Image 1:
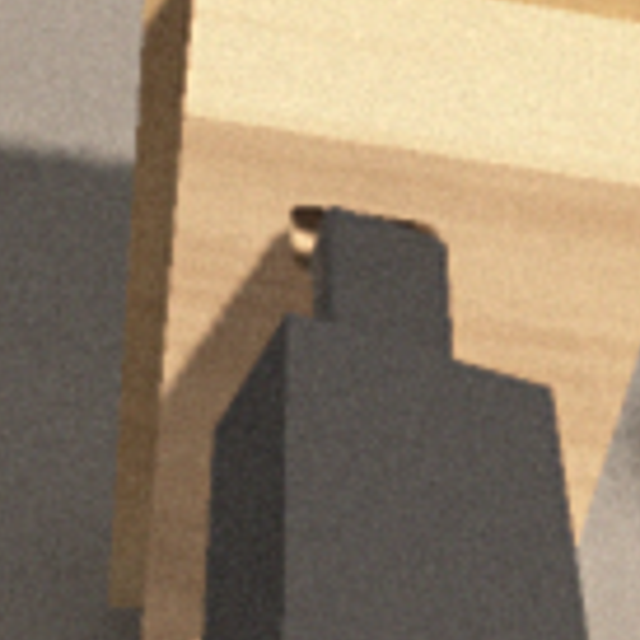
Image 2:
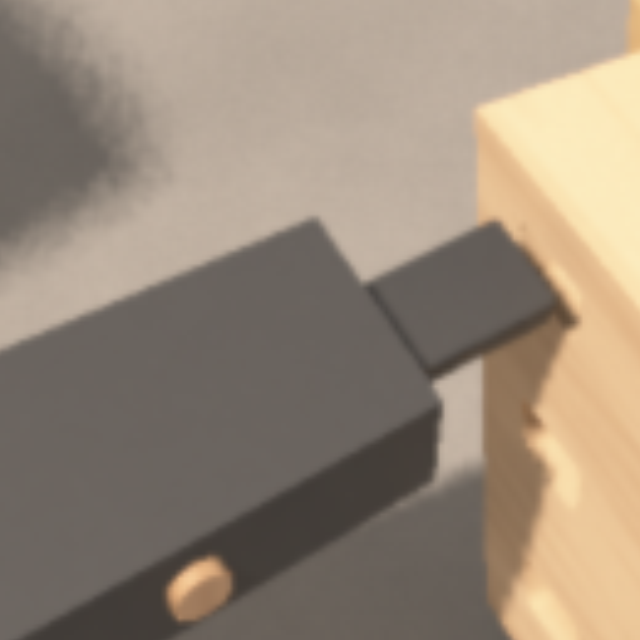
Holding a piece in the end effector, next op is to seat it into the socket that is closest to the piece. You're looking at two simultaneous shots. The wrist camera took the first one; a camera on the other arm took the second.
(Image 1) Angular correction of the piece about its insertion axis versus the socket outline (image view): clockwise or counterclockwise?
counterclockwise
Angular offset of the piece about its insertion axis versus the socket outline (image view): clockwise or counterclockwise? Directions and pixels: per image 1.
clockwise
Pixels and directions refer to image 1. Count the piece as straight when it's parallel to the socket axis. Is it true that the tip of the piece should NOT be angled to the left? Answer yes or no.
yes
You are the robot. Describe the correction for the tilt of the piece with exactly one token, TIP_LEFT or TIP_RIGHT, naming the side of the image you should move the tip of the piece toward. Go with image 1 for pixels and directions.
TIP_RIGHT
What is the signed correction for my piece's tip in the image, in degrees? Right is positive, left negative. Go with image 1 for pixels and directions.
4°
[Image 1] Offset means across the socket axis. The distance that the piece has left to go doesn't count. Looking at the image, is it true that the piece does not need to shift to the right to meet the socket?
Yes
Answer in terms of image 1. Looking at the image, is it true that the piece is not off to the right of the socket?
No
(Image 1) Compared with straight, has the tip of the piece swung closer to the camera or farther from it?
closer
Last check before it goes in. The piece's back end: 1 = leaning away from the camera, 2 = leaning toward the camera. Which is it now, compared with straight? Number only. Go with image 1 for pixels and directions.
1
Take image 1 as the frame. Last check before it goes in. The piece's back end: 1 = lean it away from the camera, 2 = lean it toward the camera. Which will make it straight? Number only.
2
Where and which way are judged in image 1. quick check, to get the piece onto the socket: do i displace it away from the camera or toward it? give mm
away from the camera, 2.5 mm
